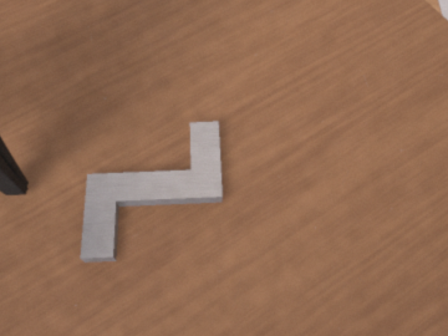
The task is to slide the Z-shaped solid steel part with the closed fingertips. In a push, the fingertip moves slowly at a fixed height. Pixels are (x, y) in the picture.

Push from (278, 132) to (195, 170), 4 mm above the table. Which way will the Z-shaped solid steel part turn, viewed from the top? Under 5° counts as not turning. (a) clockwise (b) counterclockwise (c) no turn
c
